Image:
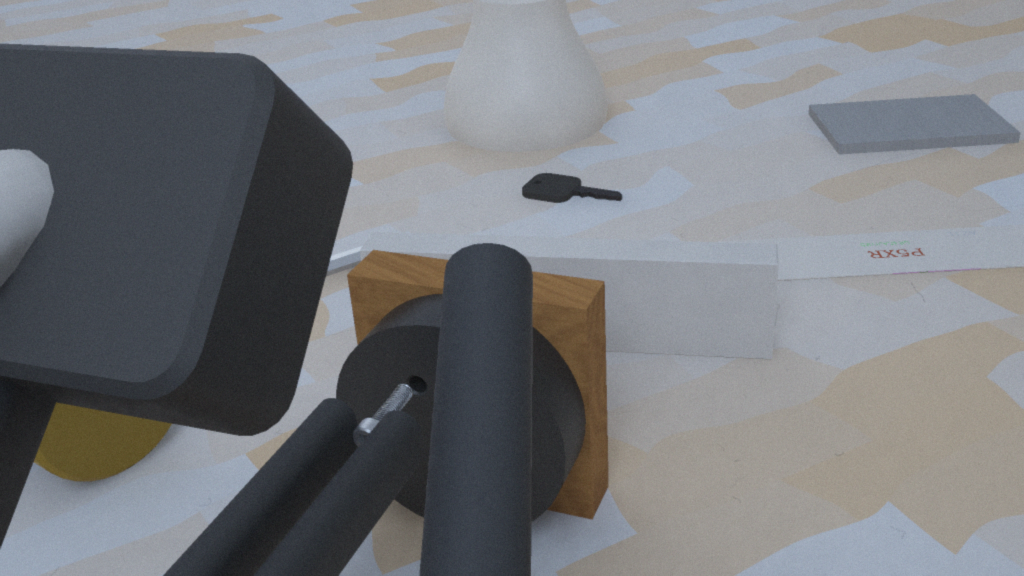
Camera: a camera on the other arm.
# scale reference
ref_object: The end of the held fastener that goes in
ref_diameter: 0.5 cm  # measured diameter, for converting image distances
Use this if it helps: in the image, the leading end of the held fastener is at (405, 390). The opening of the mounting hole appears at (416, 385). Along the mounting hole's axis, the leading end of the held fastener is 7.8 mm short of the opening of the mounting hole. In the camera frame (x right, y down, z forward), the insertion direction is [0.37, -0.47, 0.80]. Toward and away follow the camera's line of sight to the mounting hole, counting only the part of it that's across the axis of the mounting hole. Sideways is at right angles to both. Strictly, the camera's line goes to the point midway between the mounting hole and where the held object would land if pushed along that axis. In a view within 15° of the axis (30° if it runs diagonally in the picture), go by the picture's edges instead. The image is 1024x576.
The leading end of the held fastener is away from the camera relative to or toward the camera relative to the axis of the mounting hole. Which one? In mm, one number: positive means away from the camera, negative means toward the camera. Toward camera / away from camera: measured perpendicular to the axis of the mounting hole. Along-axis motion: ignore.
-3
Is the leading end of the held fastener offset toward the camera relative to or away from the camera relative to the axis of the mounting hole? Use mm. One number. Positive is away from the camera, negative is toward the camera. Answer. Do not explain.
-3
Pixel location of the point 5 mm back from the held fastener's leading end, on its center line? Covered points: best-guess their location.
(397, 400)
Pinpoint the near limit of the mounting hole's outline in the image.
(421, 380)
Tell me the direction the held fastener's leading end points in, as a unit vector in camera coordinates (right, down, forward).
[0.37, -0.47, 0.80]
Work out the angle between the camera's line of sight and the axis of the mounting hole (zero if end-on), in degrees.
43.9°
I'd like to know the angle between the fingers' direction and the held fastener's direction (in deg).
0.0°
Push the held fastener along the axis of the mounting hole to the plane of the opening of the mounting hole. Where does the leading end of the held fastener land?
(417, 375)
